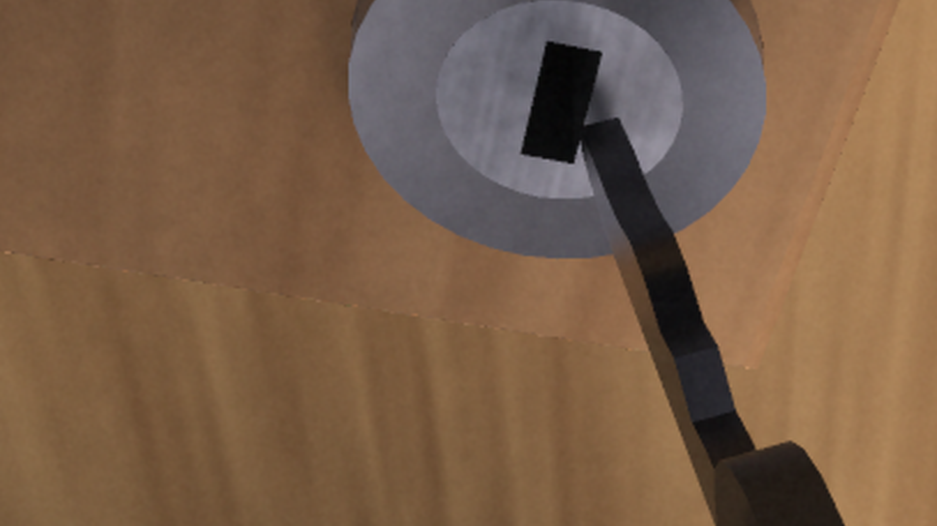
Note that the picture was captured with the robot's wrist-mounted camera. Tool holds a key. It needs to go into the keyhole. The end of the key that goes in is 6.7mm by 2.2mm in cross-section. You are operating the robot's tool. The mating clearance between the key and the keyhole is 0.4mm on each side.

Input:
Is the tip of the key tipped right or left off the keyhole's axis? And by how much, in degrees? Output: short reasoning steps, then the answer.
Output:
Tip at [600, 135]
20 mm back along its center line: [714, 429]
If it were straight, that would be at [608, 413]
The difference has a component of 107.2 px right
At about 21.48 px/mm, that's 107.2 / 21.48 = 5.0 mm
Its tail end leans asin(5.0 / 20) = 14° that way, so its tip points left
So: 14 degrees left
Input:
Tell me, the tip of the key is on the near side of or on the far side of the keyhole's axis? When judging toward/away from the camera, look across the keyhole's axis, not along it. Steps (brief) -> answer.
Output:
Tip at [600, 135], keyhole at [560, 103]
Gap along the axis ≈ 1.5 mm
Pushed straight in, it lands at [599, 117]
Its miss has a component of 13.5 px to the far side
Scale that way ≈ 15.45 px/mm
Offset = 13.5 / 15.45 = 0.9 mm
So: Far side
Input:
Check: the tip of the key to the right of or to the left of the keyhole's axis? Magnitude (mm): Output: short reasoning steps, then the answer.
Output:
Tip at [600, 135], keyhole at [560, 103]
Gap along the axis ≈ 1.5 mm
Pushed straight in, it lands at [599, 117]
Its miss has a component of 39.0 px right
Scale that way ≈ 19.25 px/mm
Offset = 39.0 / 19.25 = 2.0 mm
So: 2.0 mm right
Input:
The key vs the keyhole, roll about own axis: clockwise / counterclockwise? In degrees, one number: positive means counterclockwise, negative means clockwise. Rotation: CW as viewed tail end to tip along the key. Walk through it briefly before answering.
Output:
Across its tip, its midline runs from [580, 140] to [620, 131]
Matched to the keyhole, that would run from [580, 135] to [620, 136]
So it's rolled about 19° counterclockwise
So: 19
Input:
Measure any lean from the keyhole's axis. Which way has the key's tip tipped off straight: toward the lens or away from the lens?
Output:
Toward the lens, by 6°.
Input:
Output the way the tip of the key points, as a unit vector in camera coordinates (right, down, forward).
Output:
[-0.34, -0.81, 0.48]
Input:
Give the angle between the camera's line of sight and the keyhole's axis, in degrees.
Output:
38
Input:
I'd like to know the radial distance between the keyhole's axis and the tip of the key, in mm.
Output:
2.2
